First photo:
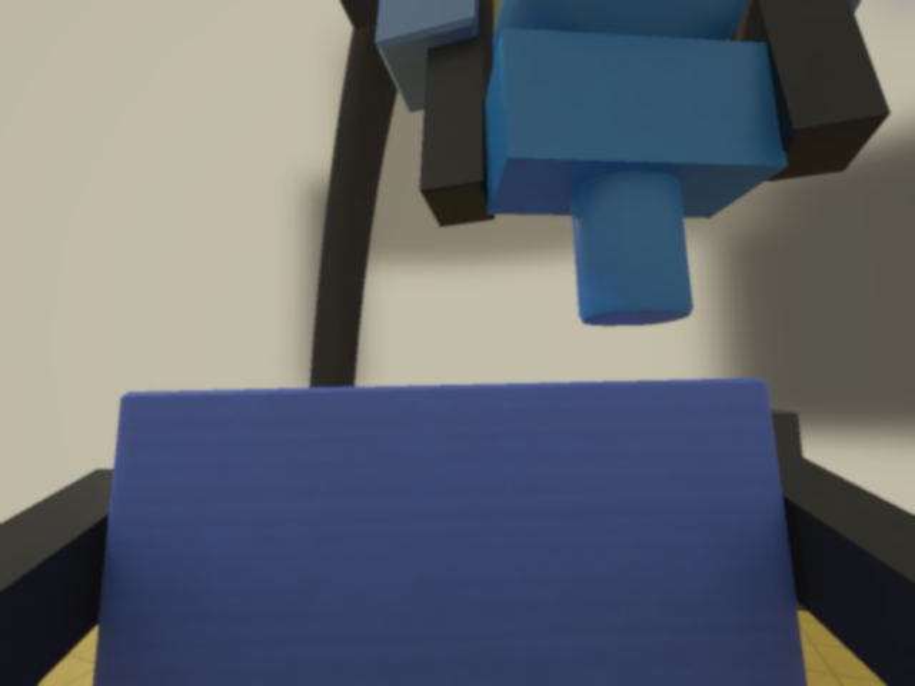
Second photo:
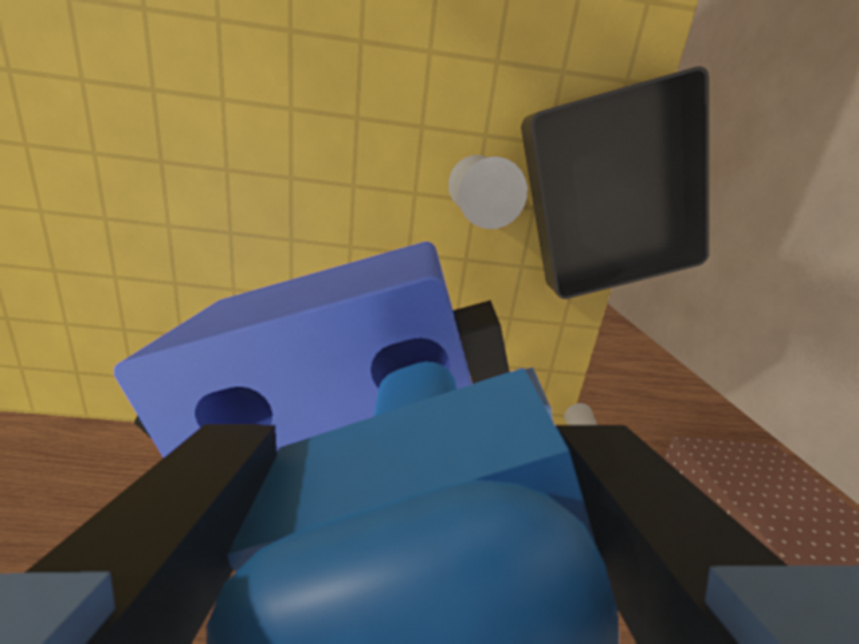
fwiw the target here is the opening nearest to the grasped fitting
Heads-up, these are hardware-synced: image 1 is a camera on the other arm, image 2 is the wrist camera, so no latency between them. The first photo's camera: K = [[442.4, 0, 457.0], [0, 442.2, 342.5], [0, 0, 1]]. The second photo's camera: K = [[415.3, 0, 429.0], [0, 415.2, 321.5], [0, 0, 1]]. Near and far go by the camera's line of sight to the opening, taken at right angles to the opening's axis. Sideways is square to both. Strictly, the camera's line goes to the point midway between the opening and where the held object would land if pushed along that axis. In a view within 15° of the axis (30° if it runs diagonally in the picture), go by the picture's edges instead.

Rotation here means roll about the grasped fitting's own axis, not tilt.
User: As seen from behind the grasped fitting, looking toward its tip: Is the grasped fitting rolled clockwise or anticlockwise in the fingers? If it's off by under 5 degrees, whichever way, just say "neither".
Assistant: Anticlockwise
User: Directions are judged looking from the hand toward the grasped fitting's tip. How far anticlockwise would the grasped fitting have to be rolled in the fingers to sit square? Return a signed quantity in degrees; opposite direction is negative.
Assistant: -21
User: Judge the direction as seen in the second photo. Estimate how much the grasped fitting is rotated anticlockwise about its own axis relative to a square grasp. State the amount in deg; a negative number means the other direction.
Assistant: 21
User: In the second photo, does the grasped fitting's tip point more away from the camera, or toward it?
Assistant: Away
